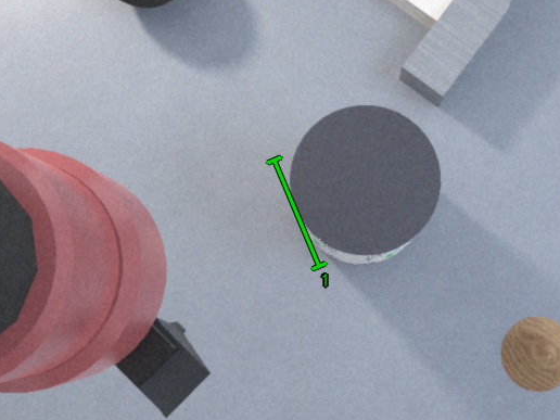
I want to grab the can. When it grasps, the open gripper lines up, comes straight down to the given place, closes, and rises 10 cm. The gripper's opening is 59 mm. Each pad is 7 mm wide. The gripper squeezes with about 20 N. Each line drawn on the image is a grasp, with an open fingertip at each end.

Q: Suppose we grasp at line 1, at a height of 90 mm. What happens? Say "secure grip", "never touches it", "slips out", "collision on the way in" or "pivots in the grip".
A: slips out
